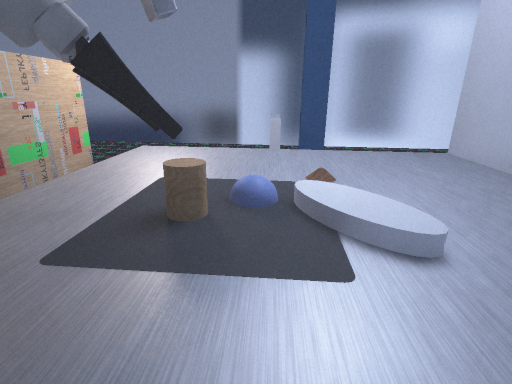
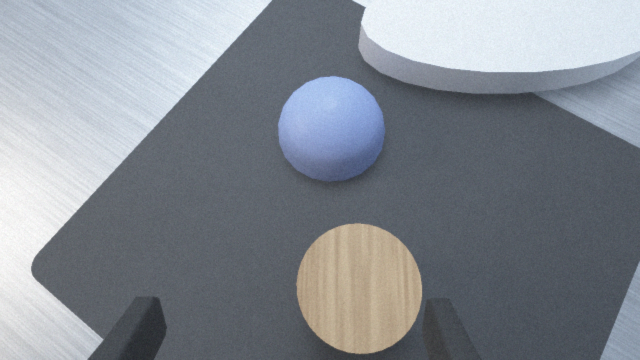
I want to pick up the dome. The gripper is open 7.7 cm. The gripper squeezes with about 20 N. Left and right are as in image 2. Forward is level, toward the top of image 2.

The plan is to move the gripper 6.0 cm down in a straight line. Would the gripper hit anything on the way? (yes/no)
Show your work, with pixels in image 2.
Path of the gripper's tip: (292, 314) to (304, 311)
Height above the table: 10.0 cm to 4.0 cm
After 3.1 cm, a finger hits the cylinder at (411, 325).
Answer: yes
